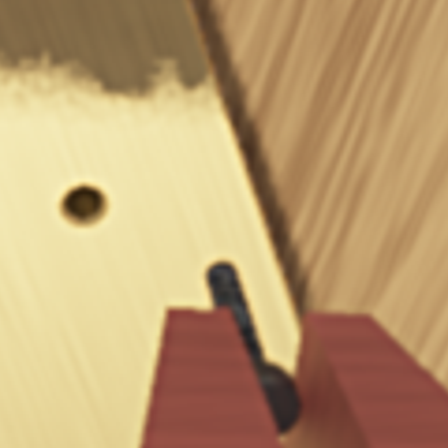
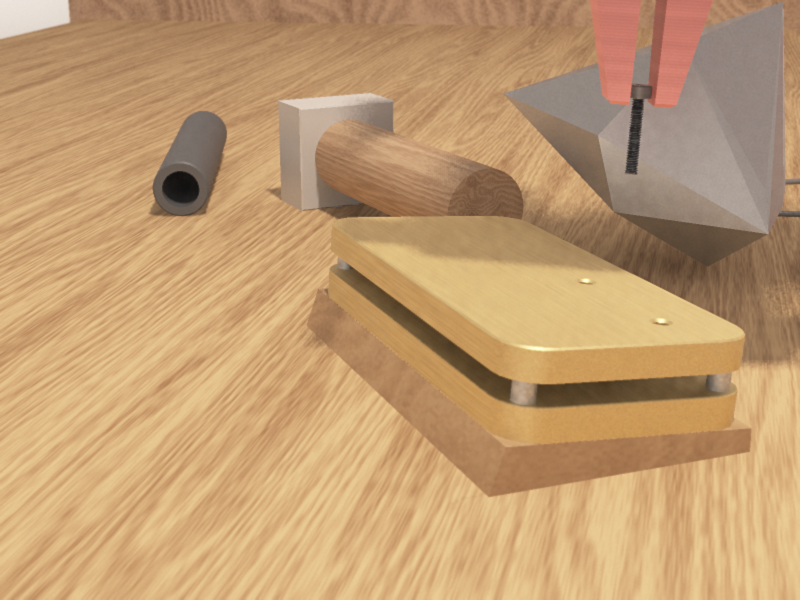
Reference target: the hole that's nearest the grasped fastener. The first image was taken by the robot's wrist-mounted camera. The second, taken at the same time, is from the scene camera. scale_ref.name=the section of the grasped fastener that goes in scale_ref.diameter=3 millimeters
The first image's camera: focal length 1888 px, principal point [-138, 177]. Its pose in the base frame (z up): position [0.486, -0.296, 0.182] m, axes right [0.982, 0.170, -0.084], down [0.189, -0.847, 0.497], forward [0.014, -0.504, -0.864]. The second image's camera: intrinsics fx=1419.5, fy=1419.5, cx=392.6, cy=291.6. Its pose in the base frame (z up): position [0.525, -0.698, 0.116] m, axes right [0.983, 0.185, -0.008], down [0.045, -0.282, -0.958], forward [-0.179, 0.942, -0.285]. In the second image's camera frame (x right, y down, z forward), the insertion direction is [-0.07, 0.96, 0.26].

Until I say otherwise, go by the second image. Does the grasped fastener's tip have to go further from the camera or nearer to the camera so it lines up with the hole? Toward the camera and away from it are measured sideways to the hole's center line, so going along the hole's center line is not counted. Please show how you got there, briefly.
The second image: tip at [630, 174], hole at [585, 281]
The first image: tip at [221, 273], hole at [84, 205]
Let g be the gap along the axis, d the offset away from the second image's camera, and s the offset to the right in the second image
s ≈ 7.4 mm
In the second image it looks 25.4 mm out along the axis: 0.97 g + 0.24 d = 25.4
In the first image it looks 7.7 mm out along the axis: 0.49 g - 0.81 d + 0.32 s = 7.7
Solving: g = 24.2 mm, d = 8.1 mm
Final answer: nearer
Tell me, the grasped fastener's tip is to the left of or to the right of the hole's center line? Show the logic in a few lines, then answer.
Tip at [630, 174], hole at [585, 281]
Gap along the axis ≈ 24.1 mm
Pushed straight in, it lands at [619, 276]
Its miss has a component of 32.7 px to the right
Scale that way ≈ 4.4 px/mm
Offset = 32.7 / 4.4 = 7.4 mm
Final answer: right
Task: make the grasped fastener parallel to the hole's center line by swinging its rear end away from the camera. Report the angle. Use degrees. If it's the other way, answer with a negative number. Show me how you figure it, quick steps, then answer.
If it were straight, the grasped fastener would be seen about 81° from end-on
It's seen about 82° from end-on
Its rear end leans 82 - 81 = 1° further from the camera, so its tip points nearer to the camera
Final answer: -1
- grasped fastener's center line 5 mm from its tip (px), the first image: [230, 304]
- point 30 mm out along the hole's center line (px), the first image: [119, 383]
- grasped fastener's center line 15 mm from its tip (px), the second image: [637, 108]
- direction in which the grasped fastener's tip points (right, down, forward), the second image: [-0.06, 0.97, 0.24]
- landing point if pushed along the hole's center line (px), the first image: [180, 140]
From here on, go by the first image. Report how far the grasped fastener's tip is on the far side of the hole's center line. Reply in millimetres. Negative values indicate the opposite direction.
-4.3
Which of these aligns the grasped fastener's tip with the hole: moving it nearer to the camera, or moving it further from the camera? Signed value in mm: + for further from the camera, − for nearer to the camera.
4.3
